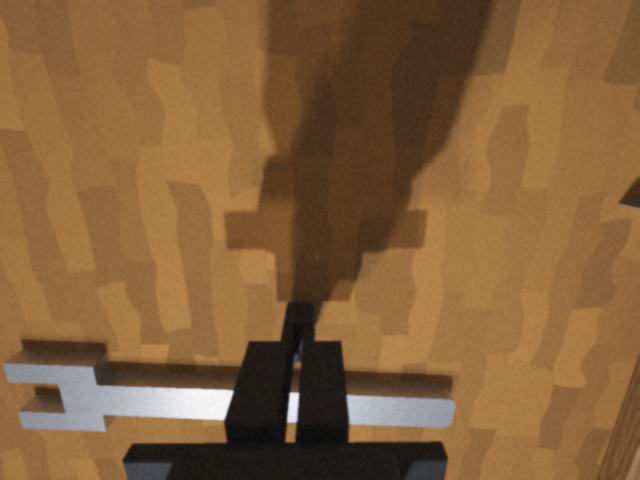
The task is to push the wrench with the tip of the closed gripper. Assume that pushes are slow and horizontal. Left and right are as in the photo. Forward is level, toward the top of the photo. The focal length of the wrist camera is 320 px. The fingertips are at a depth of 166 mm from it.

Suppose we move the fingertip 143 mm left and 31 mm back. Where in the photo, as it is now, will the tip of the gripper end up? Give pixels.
(41, 370)

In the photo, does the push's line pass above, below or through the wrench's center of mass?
Above it

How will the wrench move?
It slides, and turns counterclockwise by about 10° (seen from above).
